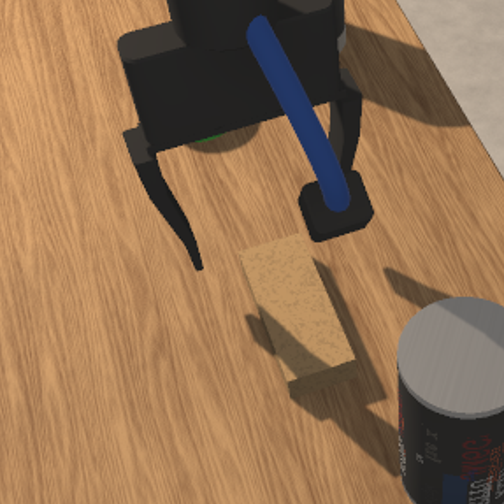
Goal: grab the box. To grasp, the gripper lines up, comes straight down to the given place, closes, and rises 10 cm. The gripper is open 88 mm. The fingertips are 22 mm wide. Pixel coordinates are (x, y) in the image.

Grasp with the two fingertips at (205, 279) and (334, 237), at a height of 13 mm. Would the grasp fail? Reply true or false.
false
